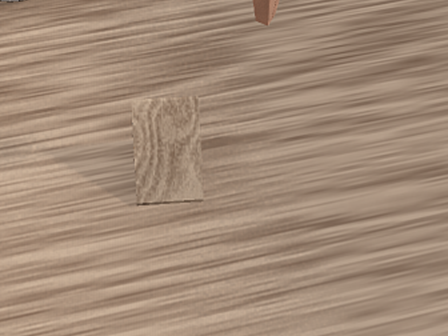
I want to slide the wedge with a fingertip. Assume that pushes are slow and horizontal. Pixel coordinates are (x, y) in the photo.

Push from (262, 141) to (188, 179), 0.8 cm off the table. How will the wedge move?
It slides, and turns clockwise by about 25° (seen from above).
